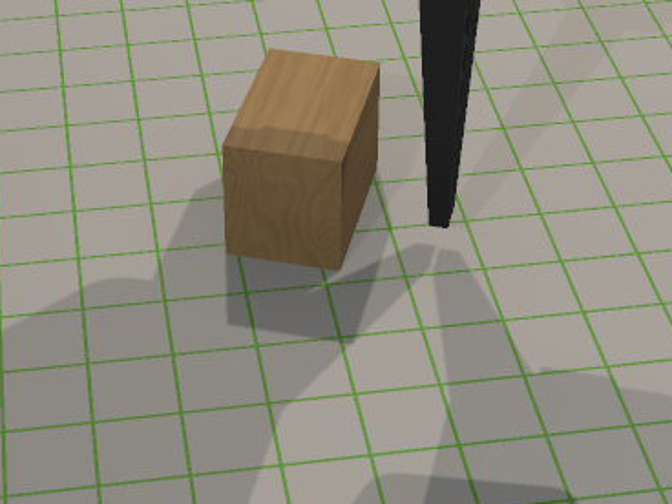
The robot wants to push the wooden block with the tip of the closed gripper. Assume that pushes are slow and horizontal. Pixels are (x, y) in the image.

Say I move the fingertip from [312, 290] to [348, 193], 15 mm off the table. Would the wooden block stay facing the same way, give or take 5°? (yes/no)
no

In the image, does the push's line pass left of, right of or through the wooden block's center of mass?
Right of it

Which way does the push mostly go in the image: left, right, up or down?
up
